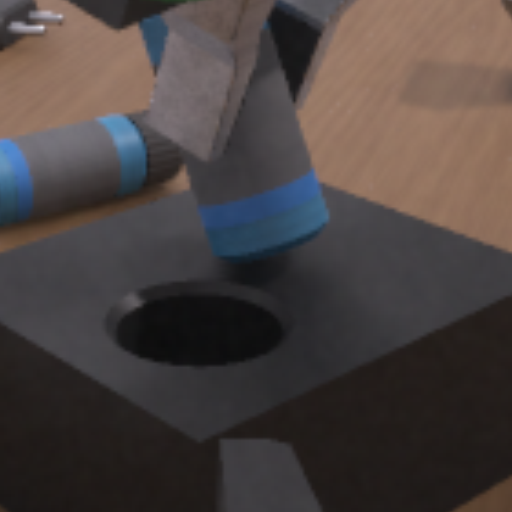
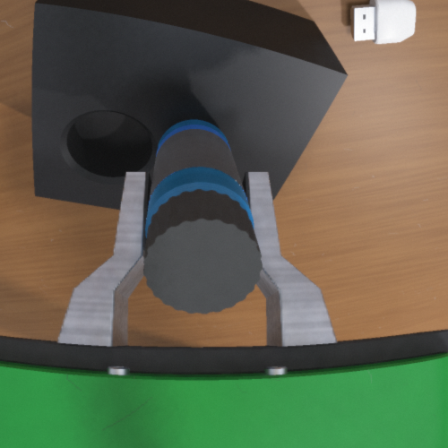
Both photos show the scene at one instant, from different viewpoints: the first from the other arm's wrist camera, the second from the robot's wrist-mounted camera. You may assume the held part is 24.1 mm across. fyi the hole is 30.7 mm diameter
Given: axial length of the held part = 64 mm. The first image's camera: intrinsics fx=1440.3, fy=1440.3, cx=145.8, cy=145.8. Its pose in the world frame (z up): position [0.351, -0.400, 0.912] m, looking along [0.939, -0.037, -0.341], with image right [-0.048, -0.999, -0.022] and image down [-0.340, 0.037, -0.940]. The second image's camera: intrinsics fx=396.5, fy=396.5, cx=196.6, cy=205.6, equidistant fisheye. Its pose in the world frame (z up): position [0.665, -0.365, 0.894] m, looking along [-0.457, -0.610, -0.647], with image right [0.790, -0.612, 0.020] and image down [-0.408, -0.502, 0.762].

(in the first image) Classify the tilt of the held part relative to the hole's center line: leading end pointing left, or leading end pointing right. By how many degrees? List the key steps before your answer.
Leading end at [273, 244]
20 mm back along its center line: [243, 149]
If it were straight, that would be at [274, 149]
The difference has a component of 31.2 px left
At about 5.14 px/mm, that's 31.2 / 5.14 = 6.1 mm
Its tail end leans asin(6.1 / 20) = 18° that way, so its leading end points right
Final answer: right, 18°

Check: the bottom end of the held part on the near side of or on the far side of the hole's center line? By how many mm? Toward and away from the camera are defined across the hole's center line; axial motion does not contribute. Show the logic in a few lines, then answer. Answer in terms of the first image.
The first image: leading end at [273, 244], hole at [198, 320]
The second image: leading end at [193, 152], hole at [108, 150]
Let g be the gap along the axis, d the offset away from the first image's camera, and s the offset to the right in the first image
s ≈ 14.2 mm
In the first image it looks 14.9 mm out along the axis: 0.89 g + 0.45 d - 0.01 s = 14.9
In the second image it looks -5.0 mm out along the axis: 0.68 g - 0.56 d + 0.48 s = -5.0
Solving: g = 3.9 mm, d = 25.8 mm
Final answer: far side, 25.8 mm

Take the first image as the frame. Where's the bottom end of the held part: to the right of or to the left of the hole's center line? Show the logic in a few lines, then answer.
Leading end at [273, 244], hole at [198, 320]
Gap along the axis ≈ 3.8 mm
Pushed straight in, it lands at [273, 262]
Its miss has a component of 74.5 px right
Scale that way ≈ 5.25 px/mm
Offset = 74.5 / 5.25 = 14.2 mm
Final answer: right

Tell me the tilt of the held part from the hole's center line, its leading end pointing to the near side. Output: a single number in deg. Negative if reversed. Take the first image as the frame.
+13
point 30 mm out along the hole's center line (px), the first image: [197, 167]
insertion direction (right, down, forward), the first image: [0.02, 0.94, 0.34]
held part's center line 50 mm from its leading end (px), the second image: [200, 232]
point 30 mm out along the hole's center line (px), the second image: [95, 218]
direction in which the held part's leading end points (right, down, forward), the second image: [-0.04, -0.47, 0.88]
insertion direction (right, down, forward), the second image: [-0.02, -0.76, 0.65]
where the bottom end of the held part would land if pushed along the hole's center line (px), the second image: [193, 145]
